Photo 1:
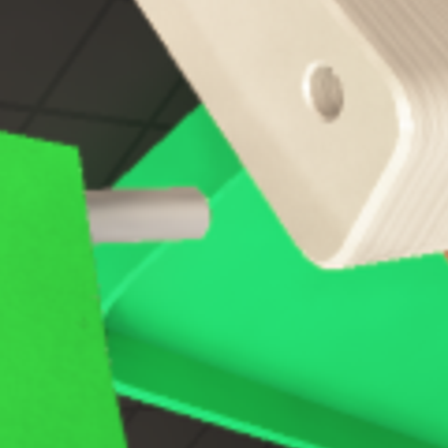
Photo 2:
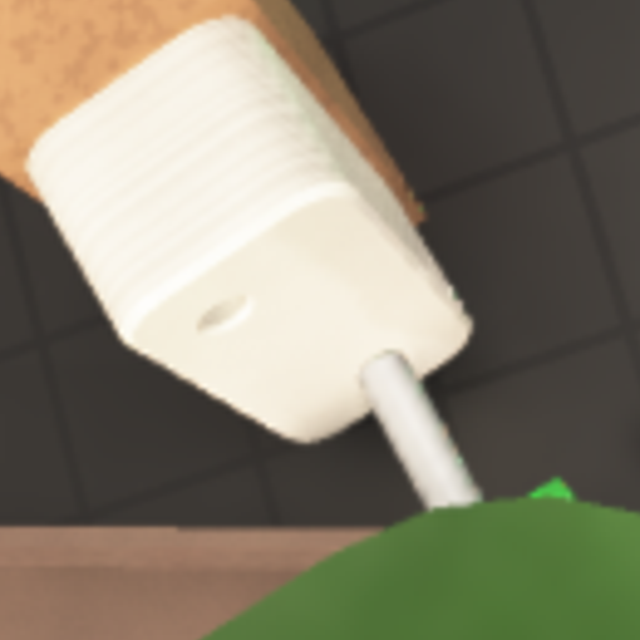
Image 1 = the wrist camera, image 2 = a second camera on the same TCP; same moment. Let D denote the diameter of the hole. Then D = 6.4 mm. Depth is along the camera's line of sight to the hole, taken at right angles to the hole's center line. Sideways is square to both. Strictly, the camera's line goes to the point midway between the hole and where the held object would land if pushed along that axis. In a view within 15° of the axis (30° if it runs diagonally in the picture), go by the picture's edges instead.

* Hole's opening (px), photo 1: (322, 91)
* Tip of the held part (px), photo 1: (200, 212)
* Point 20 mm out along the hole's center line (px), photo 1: (189, 104)
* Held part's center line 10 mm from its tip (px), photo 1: (130, 215)
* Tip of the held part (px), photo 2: (377, 359)
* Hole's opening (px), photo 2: (225, 315)
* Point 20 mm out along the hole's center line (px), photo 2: (310, 461)
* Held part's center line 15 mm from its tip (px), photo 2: (442, 480)
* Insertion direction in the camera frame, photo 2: [-0.50, -0.84, 0.21]
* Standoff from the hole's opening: 16 mm
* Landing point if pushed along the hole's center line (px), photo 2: (304, 238)
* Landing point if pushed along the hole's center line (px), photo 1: (308, 197)
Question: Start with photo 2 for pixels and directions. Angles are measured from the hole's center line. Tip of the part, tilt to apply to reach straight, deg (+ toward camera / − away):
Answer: -3.5°
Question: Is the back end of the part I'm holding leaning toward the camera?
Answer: No.
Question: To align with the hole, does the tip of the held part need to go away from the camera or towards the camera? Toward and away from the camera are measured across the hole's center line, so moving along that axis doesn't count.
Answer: Away
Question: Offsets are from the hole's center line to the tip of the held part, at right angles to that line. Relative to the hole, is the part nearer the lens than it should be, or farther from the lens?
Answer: Nearer
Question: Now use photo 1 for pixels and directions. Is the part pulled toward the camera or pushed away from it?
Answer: pushed
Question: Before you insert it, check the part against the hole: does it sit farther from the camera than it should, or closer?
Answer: Farther
